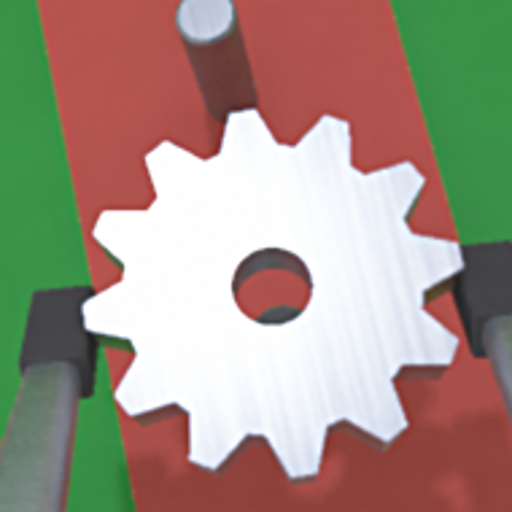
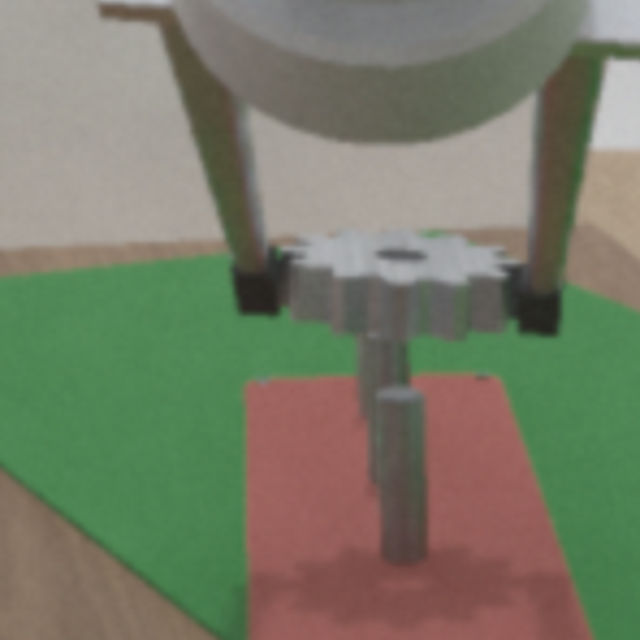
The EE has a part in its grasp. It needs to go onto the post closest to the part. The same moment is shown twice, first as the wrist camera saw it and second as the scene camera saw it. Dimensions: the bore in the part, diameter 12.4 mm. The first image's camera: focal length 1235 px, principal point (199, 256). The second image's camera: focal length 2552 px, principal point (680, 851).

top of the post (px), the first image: (282, 337)
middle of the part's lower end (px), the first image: (274, 307)
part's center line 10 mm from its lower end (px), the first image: (272, 291)
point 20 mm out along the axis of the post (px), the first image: (272, 310)
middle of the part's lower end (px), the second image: (399, 311)
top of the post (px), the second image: (400, 392)
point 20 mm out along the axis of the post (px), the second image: (397, 308)
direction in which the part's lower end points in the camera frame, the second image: [-0.08, 0.90, 0.43]
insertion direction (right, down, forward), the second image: [-0.02, 0.90, 0.43]
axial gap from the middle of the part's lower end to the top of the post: 19 mm
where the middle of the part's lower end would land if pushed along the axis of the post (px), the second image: (401, 391)
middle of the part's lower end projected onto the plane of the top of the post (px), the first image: (283, 333)
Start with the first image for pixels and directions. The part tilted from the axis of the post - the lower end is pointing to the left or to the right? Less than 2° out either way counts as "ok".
left
